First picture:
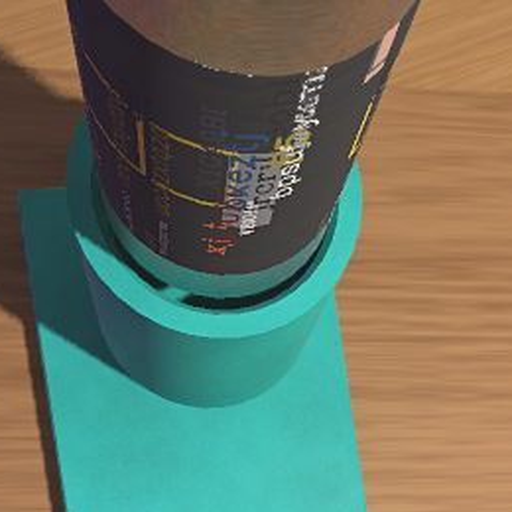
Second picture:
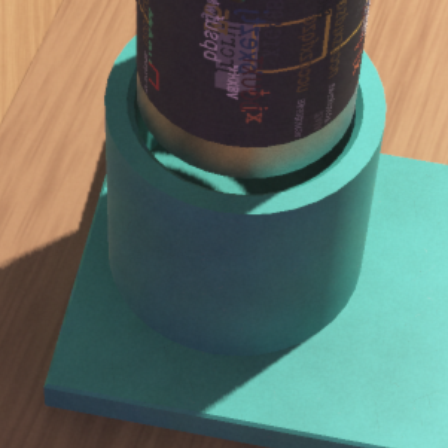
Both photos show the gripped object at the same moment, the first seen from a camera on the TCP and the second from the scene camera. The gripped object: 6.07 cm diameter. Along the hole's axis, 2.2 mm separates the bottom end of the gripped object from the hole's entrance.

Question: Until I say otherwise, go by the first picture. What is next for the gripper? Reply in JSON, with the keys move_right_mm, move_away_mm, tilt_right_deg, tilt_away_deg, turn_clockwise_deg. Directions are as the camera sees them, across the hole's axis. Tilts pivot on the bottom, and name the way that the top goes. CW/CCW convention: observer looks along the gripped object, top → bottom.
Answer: {"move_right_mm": 0.0, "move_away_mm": 0.0, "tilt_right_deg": 0, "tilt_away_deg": 0, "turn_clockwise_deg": 0}
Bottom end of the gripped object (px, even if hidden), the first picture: (218, 185)
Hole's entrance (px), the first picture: (217, 190)
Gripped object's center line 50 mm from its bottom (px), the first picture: (234, 34)
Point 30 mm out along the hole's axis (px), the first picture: (225, 113)
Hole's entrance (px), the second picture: (245, 101)
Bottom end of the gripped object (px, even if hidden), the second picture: (245, 96)
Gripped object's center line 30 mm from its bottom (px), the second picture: (250, 22)
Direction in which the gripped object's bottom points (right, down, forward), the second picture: [-0.02, 0.54, 0.84]
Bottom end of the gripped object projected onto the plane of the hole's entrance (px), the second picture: (245, 101)
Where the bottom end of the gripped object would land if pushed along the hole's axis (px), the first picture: (217, 190)
